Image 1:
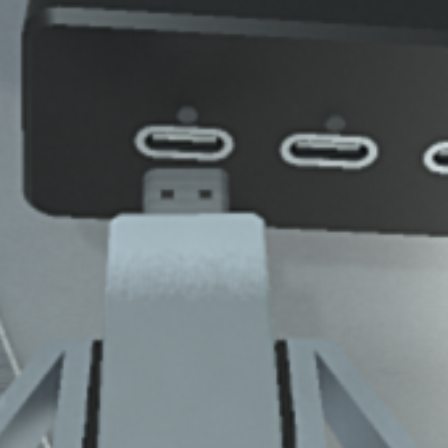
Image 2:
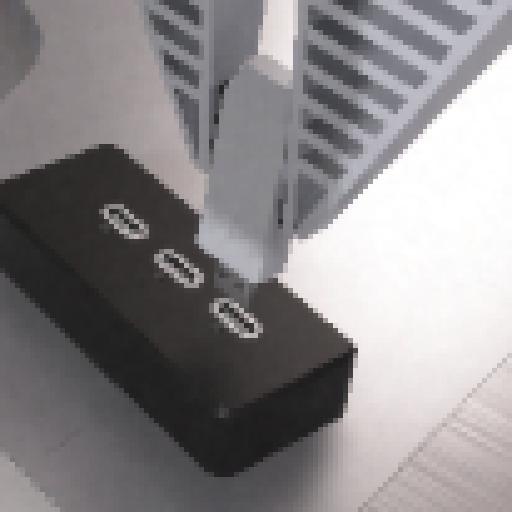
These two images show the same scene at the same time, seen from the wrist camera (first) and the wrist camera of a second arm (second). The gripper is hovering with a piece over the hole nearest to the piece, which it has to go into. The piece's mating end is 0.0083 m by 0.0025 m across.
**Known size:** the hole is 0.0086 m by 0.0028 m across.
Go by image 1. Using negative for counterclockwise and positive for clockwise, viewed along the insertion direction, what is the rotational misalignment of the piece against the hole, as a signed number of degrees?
-4.5°
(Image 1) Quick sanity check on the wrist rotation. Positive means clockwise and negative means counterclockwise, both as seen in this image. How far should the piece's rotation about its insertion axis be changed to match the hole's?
4.5°
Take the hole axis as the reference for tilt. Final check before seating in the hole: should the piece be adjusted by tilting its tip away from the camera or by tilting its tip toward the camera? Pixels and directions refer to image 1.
It should be adjusted by tilting its tip 5.5° away from the camera.
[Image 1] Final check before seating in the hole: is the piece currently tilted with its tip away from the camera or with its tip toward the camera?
It is tilted with its tip 5.5° toward the camera.
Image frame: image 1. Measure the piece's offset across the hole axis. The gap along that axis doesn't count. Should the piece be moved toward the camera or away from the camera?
away from the camera
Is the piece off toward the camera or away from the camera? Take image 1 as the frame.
toward the camera
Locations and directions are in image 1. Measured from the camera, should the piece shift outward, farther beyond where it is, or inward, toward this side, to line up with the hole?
Outward
